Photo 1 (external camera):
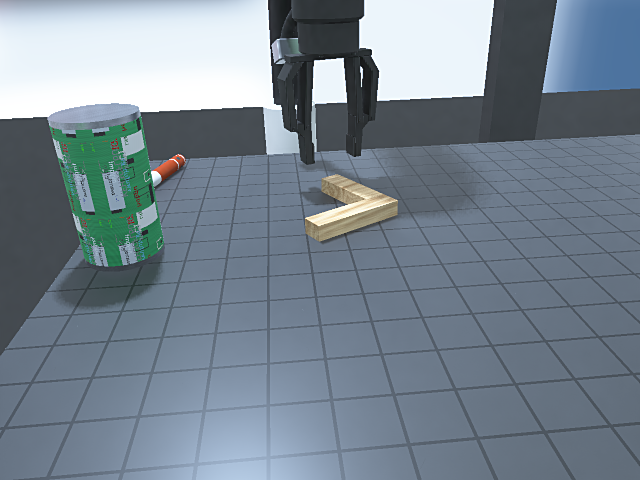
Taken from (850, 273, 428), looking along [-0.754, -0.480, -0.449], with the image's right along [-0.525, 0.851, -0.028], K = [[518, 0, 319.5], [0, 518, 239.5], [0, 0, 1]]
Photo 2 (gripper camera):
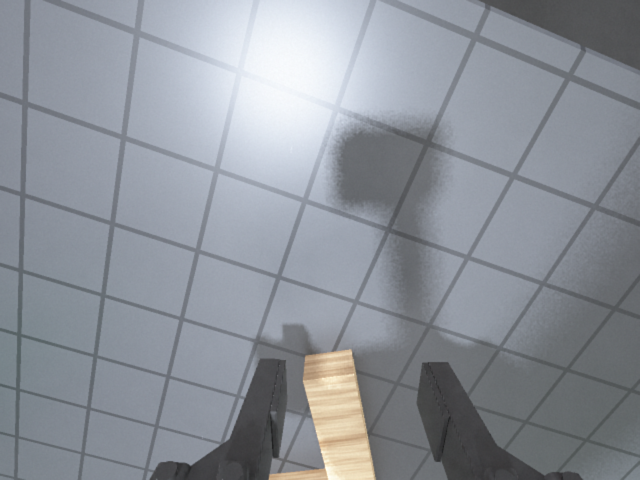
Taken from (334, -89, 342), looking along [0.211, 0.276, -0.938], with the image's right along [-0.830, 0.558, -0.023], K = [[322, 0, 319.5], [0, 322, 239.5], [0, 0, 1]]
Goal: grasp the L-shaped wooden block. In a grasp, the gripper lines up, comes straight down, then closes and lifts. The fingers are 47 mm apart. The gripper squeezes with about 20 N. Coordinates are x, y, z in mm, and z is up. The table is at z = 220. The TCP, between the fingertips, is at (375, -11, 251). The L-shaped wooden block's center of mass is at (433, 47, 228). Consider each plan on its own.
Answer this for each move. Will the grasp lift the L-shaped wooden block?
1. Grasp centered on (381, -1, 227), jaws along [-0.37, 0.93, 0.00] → No
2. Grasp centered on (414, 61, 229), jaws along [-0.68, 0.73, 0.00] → Yes
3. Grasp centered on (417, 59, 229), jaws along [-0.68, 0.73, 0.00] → Yes
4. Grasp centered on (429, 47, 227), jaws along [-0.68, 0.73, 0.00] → No
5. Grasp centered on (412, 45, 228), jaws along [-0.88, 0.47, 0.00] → Yes
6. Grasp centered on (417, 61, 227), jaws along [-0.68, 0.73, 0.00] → Yes
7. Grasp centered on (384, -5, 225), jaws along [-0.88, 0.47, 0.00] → Yes
